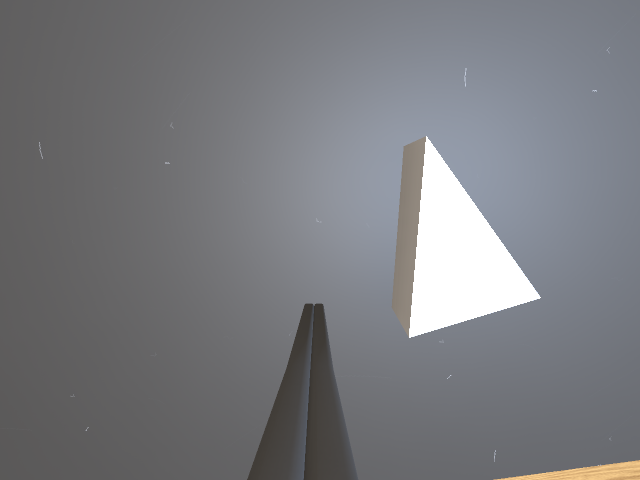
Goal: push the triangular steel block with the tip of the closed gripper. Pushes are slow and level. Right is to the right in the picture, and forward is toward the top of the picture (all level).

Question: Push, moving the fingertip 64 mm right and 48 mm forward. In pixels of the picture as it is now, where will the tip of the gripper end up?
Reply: [456, 206]

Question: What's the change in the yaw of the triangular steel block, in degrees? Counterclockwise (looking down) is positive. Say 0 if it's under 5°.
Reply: -31

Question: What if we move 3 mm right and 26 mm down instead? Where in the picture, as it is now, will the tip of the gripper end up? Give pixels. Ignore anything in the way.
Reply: [320, 291]
